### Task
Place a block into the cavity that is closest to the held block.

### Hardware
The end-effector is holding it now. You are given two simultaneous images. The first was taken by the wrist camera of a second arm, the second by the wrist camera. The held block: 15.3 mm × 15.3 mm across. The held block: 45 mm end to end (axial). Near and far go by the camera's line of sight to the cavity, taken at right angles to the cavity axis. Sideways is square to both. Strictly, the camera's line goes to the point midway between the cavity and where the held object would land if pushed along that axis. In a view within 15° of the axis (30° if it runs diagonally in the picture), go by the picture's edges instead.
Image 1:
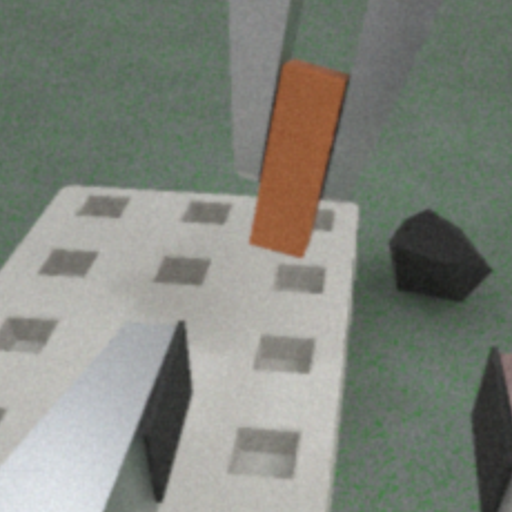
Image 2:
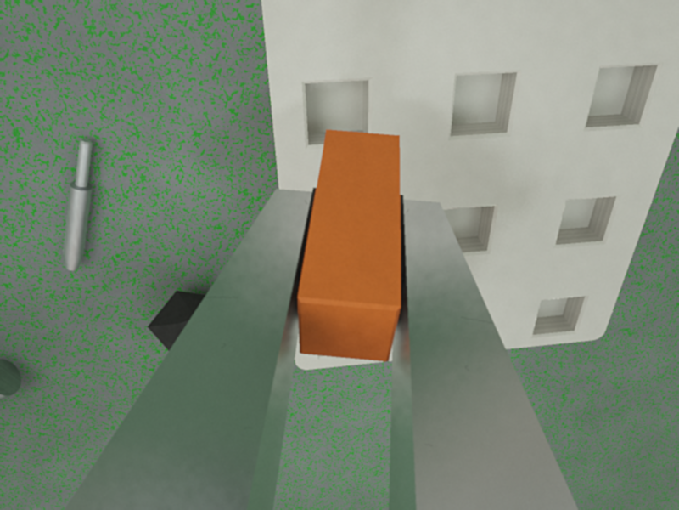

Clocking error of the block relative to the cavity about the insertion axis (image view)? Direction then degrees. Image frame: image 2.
CW 3 deg
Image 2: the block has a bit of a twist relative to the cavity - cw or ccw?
cw
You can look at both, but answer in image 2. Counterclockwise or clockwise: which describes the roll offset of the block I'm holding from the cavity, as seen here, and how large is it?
Clockwise, 3°.
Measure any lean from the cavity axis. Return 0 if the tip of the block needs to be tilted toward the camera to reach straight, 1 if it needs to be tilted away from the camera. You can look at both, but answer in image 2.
1
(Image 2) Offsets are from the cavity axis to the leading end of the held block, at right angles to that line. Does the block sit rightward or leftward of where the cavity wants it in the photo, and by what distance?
Rightward, 1.1 mm
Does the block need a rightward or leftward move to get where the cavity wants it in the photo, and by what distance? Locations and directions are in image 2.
Leftward, 1.1 mm
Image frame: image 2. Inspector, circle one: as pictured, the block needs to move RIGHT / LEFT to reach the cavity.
Left
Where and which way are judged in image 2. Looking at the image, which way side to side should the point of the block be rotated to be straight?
Left
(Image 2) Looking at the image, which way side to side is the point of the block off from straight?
Right
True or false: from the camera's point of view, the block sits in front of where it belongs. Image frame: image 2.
True
